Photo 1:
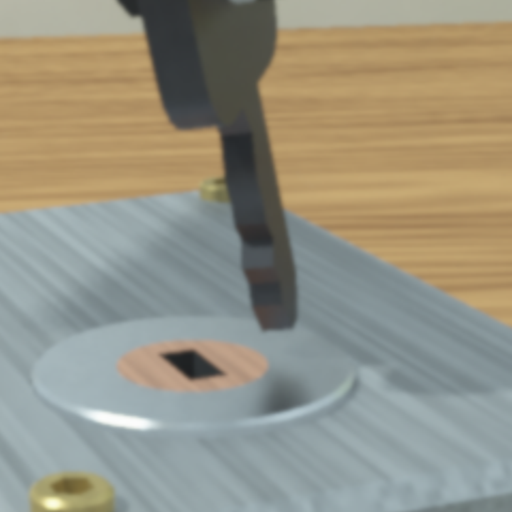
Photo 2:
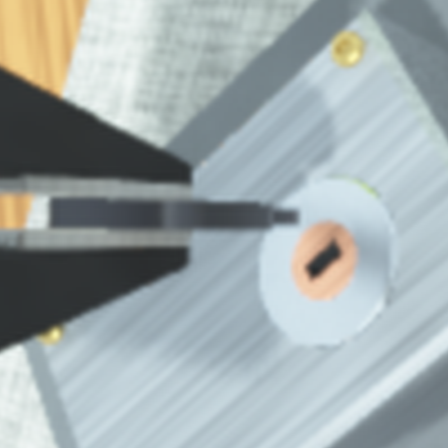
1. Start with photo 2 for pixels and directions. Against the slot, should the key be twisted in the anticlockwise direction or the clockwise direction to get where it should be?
anticlockwise

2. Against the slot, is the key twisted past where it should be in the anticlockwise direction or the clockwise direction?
clockwise

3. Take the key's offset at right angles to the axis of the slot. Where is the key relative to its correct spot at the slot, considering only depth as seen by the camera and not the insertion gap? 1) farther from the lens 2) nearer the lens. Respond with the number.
1

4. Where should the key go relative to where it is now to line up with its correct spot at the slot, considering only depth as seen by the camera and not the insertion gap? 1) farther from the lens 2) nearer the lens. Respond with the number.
2

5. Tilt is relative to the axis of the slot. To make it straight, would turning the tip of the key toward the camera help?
Yes

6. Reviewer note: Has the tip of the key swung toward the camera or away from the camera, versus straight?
The tip has swung 12° away from the camera.

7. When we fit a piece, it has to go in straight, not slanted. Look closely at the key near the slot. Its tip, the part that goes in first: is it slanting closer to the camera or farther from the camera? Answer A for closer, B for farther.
B

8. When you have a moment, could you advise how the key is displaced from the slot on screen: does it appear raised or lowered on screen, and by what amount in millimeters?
Raised, 5.3 mm

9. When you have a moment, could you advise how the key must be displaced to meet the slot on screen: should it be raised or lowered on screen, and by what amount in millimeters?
Lowered, 5.3 mm

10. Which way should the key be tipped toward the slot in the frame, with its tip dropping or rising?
dropping

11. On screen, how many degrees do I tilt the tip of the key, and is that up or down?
7°, down
